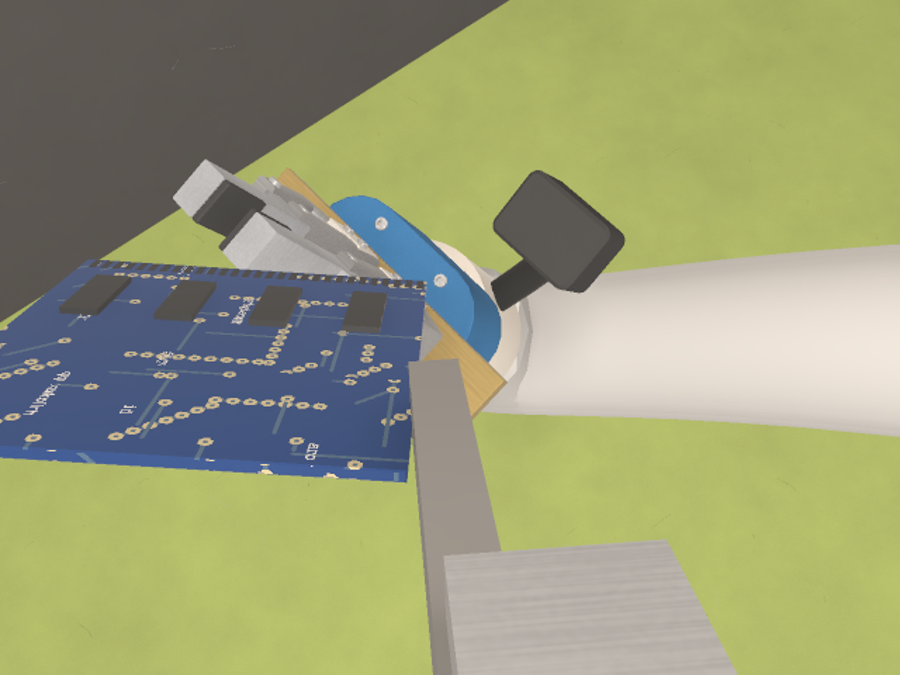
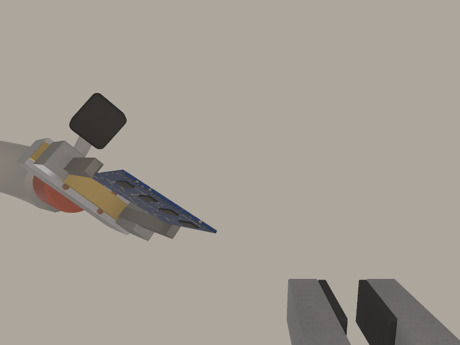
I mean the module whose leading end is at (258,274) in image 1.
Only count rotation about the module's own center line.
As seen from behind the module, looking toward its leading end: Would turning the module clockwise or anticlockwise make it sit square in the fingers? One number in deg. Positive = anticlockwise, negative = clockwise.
5
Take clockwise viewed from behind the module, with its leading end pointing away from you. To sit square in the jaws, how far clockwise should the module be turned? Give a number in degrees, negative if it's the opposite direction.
-5
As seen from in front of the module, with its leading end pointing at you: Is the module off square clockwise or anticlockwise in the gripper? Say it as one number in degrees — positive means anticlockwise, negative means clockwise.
5
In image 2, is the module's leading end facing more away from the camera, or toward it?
Toward
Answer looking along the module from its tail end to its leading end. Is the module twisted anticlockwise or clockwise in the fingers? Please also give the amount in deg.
5 degrees clockwise
